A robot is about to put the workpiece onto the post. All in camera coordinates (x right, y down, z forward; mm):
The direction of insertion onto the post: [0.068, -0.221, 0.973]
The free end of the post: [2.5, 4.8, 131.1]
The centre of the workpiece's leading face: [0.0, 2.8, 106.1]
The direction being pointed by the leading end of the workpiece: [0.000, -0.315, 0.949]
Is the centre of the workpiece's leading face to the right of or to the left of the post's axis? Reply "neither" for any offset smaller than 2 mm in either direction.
neither
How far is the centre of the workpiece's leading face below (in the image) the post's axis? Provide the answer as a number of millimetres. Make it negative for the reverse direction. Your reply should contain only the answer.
-7.5
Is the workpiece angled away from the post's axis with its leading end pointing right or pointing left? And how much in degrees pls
left, 4°
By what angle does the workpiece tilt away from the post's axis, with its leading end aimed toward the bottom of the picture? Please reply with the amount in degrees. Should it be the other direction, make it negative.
-6
